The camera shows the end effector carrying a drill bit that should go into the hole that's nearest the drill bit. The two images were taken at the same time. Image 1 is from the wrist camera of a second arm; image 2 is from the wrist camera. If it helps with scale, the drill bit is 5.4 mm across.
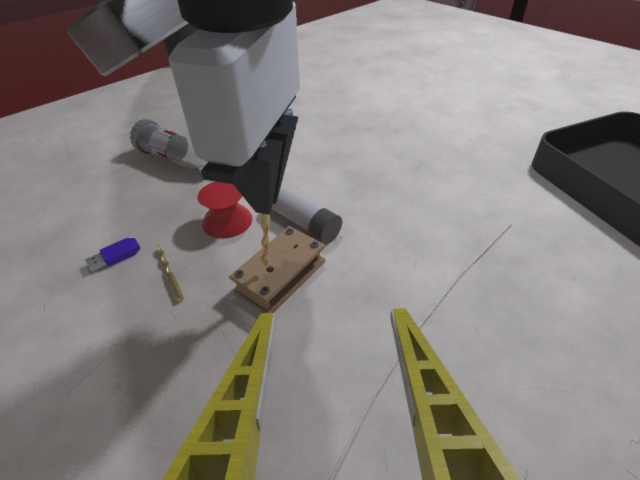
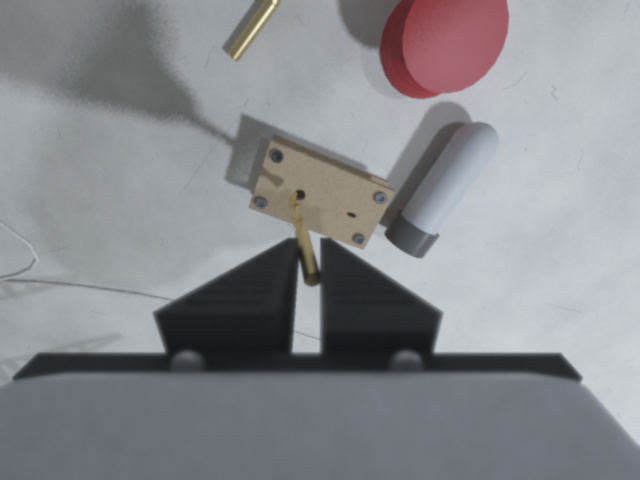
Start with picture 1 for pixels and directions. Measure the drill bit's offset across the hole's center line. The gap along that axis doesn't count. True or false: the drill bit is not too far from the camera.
True
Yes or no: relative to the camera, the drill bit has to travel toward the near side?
No
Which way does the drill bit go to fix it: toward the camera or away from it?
Away from the camera, 1.4 mm.
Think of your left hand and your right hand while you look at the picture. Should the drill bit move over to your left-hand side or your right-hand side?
It should move over to the right-hand side.
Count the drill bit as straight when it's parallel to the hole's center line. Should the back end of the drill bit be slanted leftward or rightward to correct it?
It should be slanted leftward.
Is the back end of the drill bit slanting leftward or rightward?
It slants rightward.
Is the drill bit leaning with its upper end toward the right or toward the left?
Its upper end is leaning toward the right.
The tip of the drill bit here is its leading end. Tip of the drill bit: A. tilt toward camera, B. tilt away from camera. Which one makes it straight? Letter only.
B
